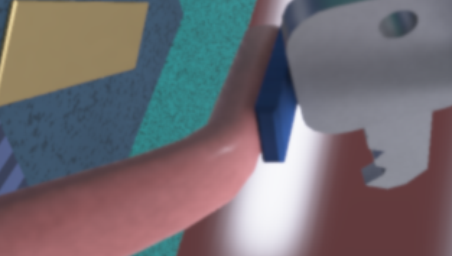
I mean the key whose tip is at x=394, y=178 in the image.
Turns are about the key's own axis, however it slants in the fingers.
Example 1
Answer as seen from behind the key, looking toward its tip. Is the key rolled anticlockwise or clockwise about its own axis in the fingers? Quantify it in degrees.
16 deg anticlockwise
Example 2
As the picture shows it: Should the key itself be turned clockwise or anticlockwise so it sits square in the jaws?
clockwise
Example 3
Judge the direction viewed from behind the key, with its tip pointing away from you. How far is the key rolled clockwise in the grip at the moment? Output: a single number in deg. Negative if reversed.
-16
